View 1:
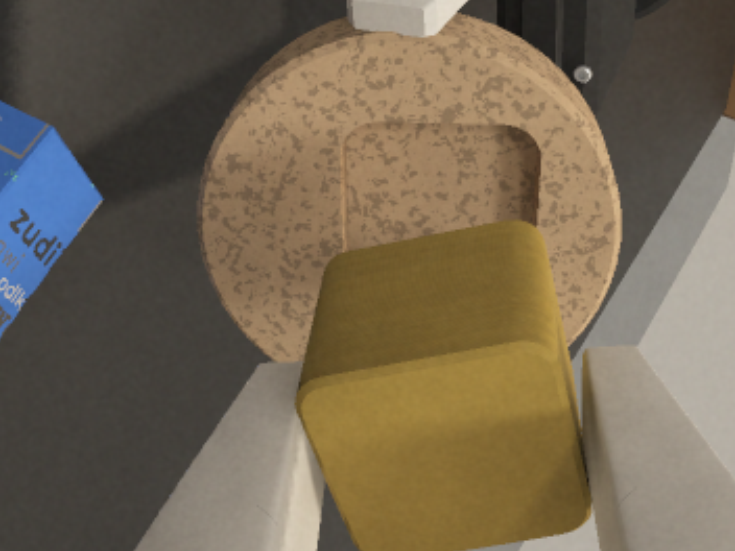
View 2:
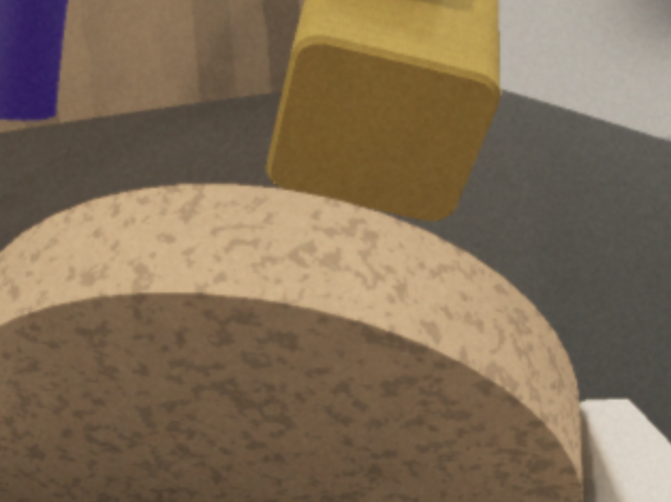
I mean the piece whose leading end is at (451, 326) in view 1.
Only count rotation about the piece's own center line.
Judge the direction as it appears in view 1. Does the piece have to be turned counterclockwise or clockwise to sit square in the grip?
clockwise
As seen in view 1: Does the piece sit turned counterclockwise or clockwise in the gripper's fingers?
counterclockwise
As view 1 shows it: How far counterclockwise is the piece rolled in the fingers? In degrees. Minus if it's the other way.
10
